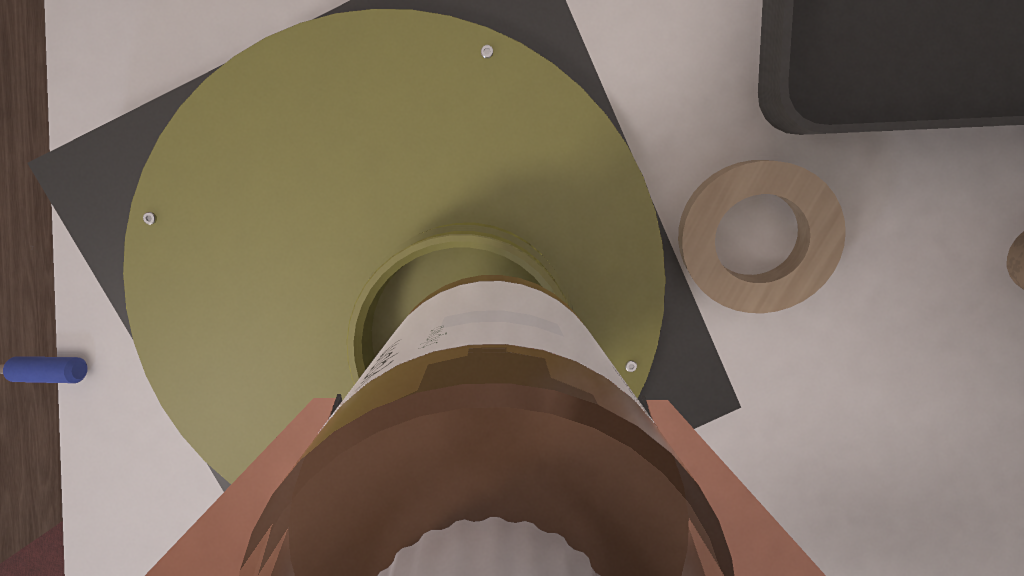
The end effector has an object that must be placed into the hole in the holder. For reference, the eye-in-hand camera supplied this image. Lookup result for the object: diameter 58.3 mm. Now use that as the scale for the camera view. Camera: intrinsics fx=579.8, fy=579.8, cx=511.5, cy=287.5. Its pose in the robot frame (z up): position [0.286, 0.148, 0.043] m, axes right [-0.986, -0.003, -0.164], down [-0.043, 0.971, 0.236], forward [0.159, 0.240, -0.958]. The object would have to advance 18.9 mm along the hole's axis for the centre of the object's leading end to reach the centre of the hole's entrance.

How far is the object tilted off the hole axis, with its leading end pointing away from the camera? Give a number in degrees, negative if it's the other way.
0
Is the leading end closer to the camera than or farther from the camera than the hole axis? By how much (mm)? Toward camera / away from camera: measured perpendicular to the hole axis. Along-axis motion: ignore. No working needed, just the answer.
1.9 mm farther
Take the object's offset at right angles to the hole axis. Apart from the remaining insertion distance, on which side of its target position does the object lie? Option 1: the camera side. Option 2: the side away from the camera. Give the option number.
2
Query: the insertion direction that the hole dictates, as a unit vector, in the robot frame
[0.19, 0.09, -0.98]
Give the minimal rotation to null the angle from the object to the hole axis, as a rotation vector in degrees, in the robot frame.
[0, 0, 0]
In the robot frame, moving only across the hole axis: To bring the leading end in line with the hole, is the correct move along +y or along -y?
-y
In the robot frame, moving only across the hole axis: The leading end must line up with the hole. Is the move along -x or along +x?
+x
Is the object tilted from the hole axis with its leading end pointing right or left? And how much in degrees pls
0 degrees
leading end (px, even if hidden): (492, 377)
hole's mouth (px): (462, 349)
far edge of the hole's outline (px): (450, 444)
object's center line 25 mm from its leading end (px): (492, 409)
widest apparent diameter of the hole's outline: 203 px
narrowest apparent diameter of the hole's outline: 196 px
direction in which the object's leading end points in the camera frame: [-0.03, -0.15, 0.99]
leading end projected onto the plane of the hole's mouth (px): (493, 359)
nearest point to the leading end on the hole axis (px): (458, 366)
